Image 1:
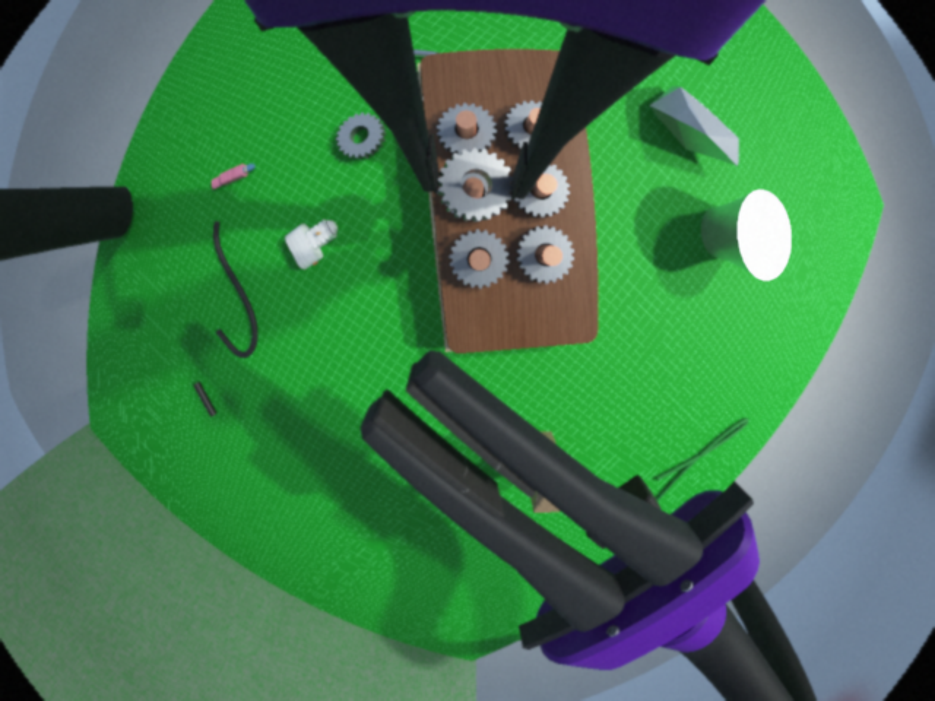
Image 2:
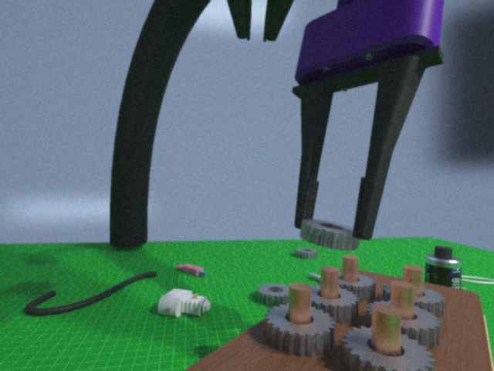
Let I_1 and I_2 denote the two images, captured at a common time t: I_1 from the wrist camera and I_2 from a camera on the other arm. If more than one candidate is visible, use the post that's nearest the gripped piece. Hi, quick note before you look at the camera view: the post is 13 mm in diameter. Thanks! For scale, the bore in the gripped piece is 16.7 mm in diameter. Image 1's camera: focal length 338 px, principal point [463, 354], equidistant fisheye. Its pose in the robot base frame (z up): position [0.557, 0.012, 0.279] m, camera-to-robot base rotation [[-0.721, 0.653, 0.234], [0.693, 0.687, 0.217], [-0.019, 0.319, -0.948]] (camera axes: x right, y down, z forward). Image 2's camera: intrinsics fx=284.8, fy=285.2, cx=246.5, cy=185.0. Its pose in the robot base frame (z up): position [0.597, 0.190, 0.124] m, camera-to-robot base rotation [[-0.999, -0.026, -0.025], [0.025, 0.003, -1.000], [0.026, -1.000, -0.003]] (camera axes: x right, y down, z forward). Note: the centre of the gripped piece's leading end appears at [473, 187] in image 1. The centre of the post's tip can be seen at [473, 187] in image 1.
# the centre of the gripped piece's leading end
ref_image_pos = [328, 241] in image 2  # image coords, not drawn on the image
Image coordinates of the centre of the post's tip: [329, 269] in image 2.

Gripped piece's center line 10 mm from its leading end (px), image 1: [476, 183]
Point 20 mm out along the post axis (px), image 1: [473, 181]
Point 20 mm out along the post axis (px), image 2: [330, 241]
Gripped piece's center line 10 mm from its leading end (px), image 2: [330, 227]
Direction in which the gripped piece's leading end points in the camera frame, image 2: [-0.15, 0.98, 0.09]
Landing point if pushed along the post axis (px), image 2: [327, 269]
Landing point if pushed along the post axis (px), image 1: [473, 192]
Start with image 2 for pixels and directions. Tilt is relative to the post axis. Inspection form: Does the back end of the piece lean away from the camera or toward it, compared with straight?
The back end leans 3° toward the camera.
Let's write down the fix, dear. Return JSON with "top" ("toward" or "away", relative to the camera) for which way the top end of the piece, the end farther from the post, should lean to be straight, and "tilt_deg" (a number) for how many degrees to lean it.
{"top": "away", "tilt_deg": 3}
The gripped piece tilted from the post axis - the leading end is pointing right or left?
Left
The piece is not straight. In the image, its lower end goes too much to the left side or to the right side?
left
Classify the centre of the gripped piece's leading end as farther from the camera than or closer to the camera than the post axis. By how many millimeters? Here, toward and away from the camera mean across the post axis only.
Closer, 3.0 mm
